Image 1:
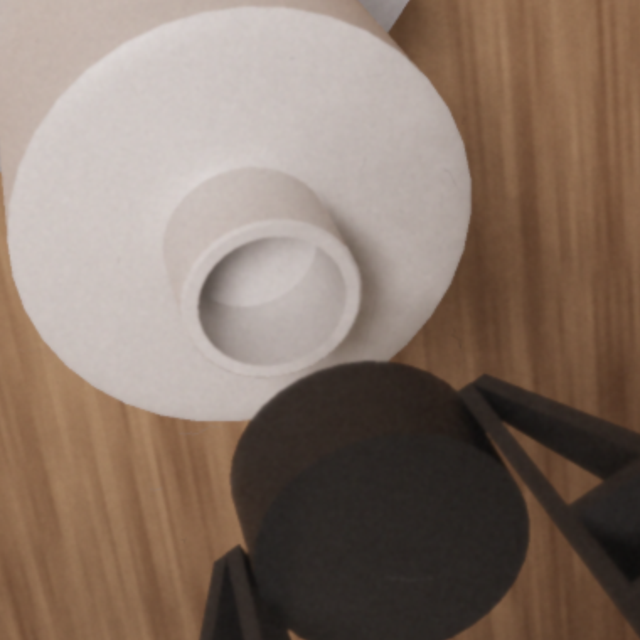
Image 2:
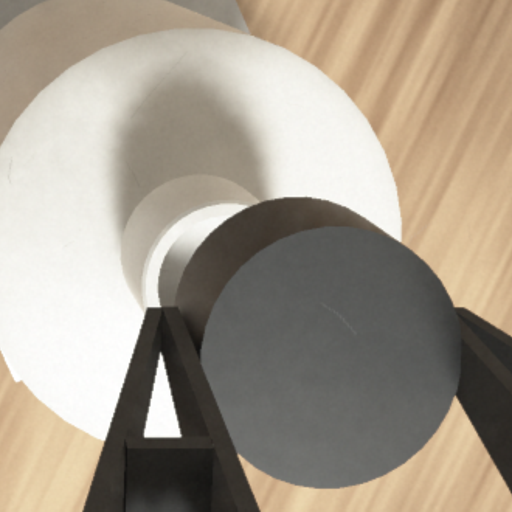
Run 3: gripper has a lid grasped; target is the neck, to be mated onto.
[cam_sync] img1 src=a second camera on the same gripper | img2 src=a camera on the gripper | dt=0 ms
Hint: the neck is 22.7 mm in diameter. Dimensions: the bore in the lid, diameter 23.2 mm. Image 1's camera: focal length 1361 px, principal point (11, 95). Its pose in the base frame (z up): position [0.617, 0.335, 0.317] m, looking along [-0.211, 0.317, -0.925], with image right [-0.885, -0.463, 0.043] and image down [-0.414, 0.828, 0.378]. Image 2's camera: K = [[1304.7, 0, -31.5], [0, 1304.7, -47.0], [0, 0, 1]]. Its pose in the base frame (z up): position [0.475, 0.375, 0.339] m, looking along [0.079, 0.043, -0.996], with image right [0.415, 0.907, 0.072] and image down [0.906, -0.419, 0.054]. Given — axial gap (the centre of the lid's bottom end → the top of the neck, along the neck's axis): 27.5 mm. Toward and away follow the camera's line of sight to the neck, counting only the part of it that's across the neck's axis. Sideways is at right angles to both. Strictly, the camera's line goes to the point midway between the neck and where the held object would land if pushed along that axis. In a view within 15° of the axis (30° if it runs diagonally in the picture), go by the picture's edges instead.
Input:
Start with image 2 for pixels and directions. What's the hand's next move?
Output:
Shift the lid 5.0 mm down in the image. Then slide it straight on.
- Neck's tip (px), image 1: (271, 302)
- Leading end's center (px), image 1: (356, 468)
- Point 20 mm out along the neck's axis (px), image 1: (311, 396)
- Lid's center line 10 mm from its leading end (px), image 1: (384, 531)
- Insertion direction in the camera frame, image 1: [-0.04, -0.38, 0.92]
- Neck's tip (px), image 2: (226, 285)
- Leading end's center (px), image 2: (292, 316)
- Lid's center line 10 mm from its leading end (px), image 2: (323, 349)
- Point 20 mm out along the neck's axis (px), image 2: (272, 337)
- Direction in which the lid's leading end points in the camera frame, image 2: [-0.07, -0.06, 1.00]
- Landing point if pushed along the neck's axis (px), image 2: (226, 247)
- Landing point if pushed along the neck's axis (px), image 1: (295, 328)
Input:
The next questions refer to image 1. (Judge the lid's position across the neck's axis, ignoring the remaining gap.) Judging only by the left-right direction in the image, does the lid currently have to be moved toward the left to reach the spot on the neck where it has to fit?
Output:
Yes
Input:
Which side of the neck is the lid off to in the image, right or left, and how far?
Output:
Right, 1.3 mm
